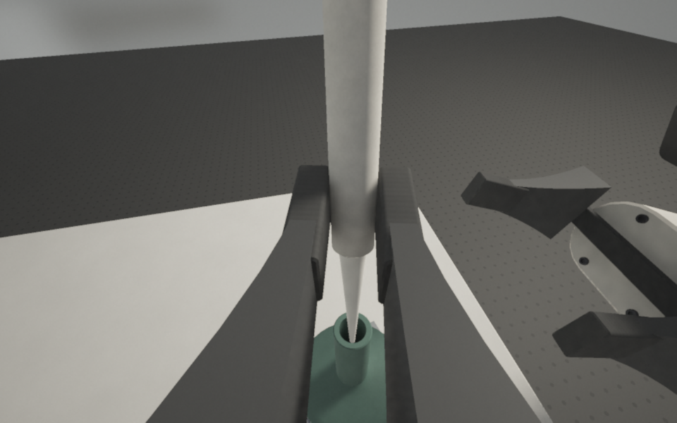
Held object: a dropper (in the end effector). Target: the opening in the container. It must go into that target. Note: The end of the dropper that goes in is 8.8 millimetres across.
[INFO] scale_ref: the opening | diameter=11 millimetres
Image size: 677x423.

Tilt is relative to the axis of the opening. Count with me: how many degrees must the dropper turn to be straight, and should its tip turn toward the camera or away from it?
13 degrees, away from the camera.

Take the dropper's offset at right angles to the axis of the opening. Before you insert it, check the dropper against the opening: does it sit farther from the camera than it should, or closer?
Closer

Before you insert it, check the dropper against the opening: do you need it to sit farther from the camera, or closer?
Farther

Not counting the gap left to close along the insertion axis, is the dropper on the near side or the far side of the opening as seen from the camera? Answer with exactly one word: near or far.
near
